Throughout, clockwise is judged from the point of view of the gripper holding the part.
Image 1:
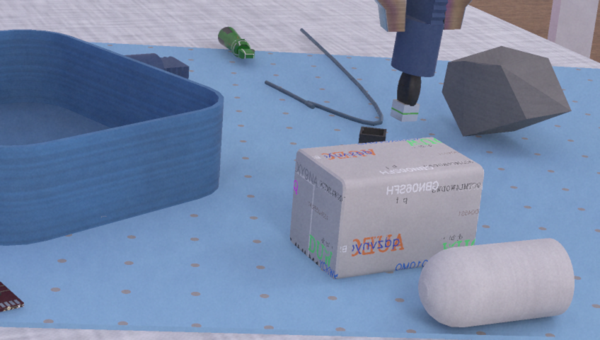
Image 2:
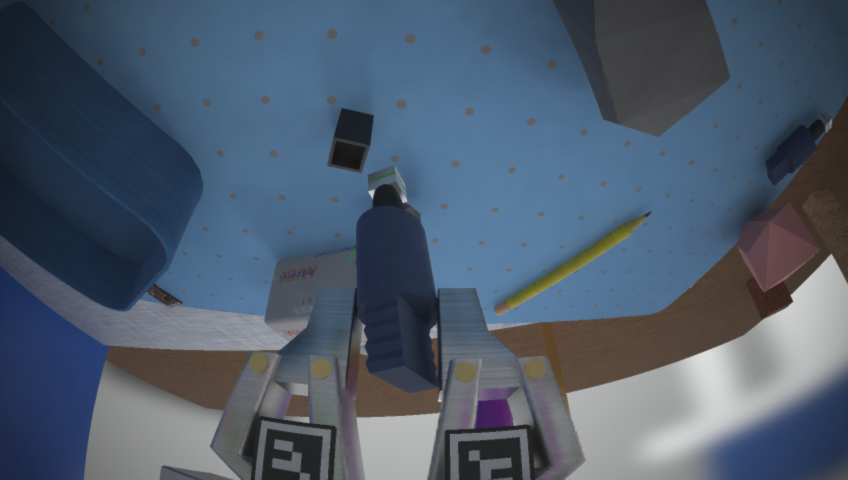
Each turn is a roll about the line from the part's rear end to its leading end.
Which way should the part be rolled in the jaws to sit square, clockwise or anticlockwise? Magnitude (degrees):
Clockwise, 19°
